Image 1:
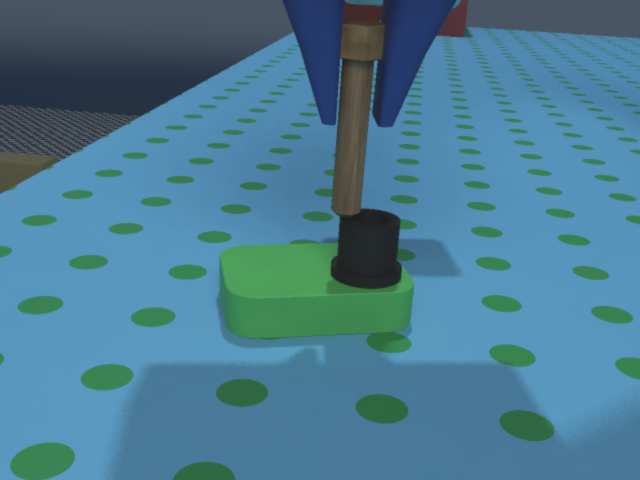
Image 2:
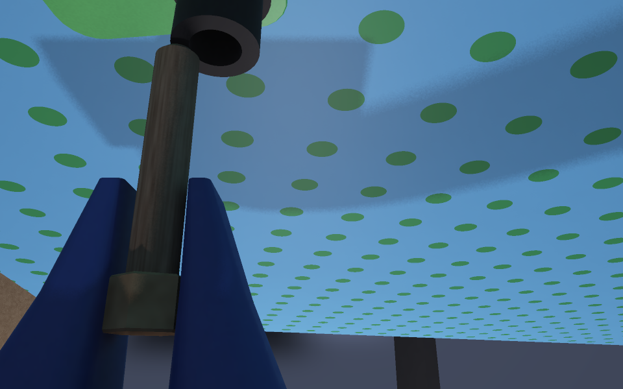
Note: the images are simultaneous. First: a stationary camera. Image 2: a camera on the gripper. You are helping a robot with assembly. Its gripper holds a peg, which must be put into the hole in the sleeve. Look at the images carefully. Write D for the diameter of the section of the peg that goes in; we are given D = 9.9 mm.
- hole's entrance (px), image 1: (370, 218)
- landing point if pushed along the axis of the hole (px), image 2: (179, 48)
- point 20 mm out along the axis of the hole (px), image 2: (207, 120)
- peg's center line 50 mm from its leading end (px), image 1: (357, 63)

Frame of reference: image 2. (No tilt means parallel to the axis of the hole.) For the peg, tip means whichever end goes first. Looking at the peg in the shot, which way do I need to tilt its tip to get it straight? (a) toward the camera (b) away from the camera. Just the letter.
b
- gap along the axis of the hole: 1.4 mm
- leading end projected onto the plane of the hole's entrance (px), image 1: (345, 217)
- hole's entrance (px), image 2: (215, 48)
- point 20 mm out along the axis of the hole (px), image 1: (374, 160)
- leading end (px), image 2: (178, 52)
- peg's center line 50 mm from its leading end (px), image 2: (153, 266)
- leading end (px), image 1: (345, 213)
